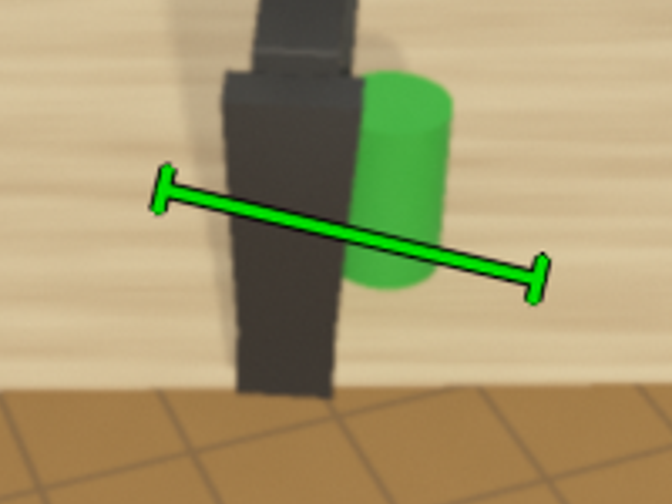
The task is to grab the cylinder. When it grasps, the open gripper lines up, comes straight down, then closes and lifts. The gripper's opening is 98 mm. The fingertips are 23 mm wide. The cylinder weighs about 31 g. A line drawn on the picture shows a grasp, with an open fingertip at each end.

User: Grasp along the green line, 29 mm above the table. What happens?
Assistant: The fingers miss it, and close on air.
